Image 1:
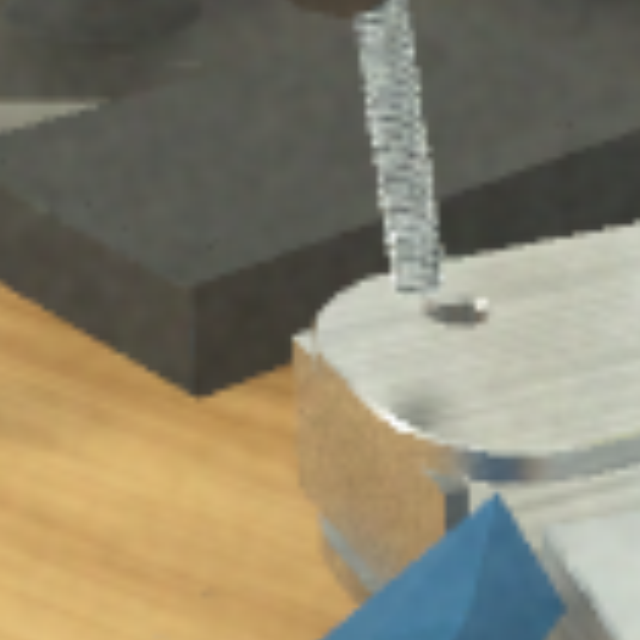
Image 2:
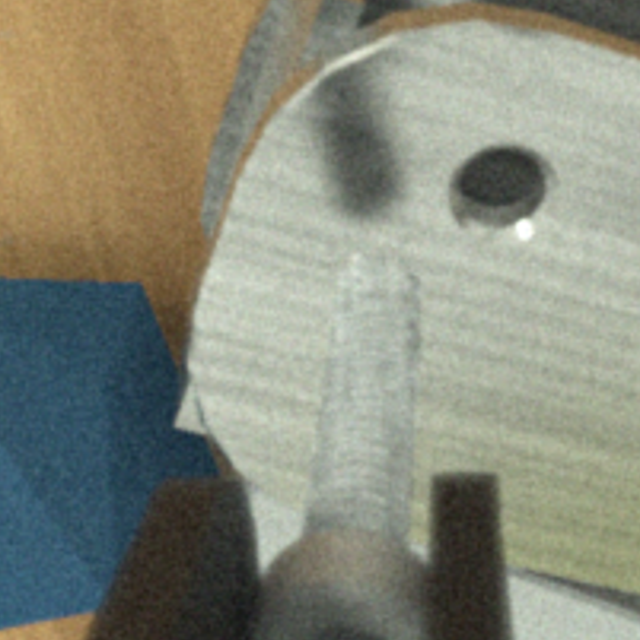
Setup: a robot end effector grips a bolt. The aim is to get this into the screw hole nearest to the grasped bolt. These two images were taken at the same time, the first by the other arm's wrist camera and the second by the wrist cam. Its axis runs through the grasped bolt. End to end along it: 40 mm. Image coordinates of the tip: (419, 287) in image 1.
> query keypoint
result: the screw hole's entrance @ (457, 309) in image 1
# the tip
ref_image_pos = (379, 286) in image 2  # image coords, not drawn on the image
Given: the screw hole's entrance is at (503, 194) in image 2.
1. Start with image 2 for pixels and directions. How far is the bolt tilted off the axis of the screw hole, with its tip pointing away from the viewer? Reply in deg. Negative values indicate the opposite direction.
5

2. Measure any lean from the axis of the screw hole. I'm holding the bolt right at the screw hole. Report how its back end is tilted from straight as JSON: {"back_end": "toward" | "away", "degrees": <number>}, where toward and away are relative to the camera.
{"back_end": "toward", "degrees": 5}

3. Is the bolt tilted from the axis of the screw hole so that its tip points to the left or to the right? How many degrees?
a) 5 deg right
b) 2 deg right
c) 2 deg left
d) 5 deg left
a

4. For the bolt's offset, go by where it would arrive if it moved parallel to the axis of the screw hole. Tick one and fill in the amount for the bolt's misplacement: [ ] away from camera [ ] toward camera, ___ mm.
Away from camera, 2 mm

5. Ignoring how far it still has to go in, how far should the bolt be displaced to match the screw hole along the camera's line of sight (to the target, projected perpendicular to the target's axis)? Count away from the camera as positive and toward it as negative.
-2 mm

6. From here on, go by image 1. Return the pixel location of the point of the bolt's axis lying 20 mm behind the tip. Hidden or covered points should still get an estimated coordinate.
(396, 120)

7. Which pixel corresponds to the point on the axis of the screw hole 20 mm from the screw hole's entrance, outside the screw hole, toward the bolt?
(459, 149)

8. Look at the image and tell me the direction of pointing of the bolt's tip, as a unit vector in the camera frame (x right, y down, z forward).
[0.06, 0.81, 0.59]

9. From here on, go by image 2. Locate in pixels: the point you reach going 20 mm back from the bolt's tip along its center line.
(365, 437)

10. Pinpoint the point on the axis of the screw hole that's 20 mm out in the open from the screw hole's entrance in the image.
(542, 340)

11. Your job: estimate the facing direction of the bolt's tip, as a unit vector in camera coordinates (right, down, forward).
[0.01, -0.45, 0.89]

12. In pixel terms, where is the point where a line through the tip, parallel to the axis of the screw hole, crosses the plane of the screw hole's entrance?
(374, 236)

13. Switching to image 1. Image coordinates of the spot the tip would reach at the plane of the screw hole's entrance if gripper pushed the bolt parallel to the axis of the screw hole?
(419, 345)
